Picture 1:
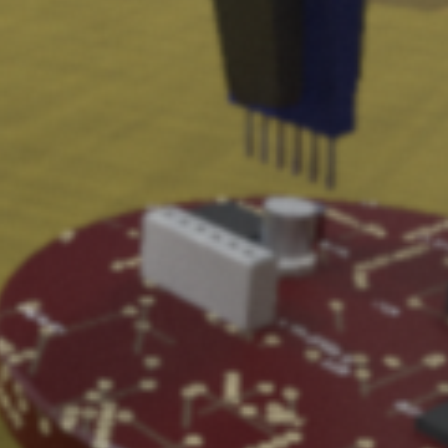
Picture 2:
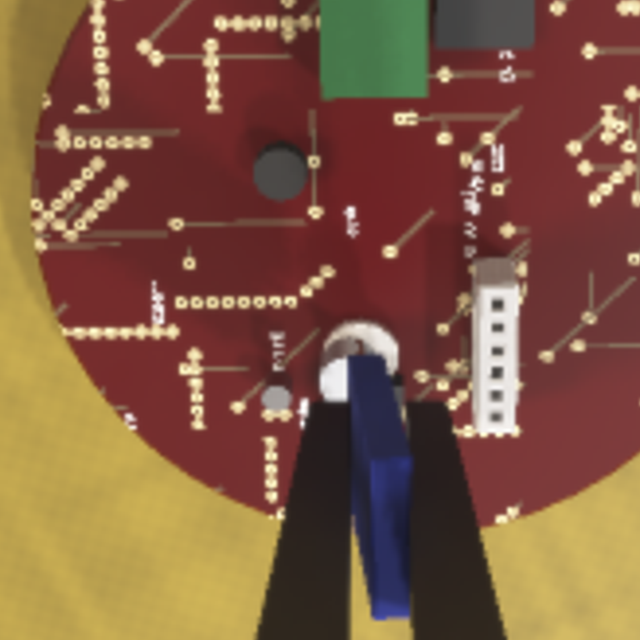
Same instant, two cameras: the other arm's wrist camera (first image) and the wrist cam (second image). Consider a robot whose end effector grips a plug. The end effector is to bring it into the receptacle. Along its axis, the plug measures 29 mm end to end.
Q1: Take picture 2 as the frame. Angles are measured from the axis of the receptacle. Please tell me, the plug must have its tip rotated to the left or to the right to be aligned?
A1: To the right.
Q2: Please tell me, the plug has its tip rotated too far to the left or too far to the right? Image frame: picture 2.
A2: Too far to the left.
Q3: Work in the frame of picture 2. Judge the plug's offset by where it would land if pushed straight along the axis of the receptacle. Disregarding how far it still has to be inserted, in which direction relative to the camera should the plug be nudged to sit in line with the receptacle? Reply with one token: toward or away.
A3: toward
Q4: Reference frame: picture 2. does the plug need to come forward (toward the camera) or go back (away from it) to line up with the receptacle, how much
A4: forward, 1.6 mm
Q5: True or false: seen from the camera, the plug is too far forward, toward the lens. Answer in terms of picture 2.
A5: False
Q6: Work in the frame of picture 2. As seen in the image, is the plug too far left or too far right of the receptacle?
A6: Too far left
